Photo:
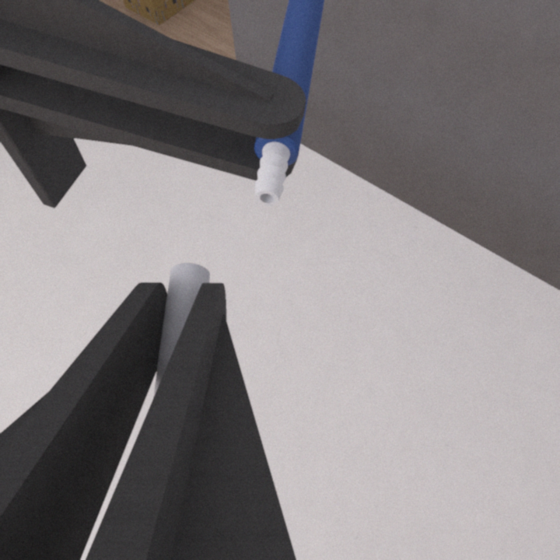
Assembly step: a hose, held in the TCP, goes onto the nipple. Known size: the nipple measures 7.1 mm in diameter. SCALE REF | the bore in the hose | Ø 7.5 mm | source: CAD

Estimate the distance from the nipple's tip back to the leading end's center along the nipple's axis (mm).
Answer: 14.3 mm

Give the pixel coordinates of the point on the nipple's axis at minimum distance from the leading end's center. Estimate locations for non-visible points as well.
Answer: (257, 248)

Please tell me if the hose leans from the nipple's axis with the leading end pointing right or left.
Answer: left

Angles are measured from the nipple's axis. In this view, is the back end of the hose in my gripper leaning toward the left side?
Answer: No

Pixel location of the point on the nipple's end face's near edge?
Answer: (269, 191)

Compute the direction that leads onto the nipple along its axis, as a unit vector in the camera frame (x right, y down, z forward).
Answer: [0.14, -0.87, 0.47]

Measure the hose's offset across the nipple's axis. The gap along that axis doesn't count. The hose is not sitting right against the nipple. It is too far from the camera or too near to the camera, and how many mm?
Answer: Too far from the camera, by 19.3 mm.

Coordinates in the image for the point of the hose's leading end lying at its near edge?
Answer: (191, 262)

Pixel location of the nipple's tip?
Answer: (267, 198)

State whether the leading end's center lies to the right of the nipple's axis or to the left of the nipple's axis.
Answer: left

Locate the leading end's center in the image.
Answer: (190, 272)

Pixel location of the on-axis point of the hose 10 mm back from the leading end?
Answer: (186, 307)
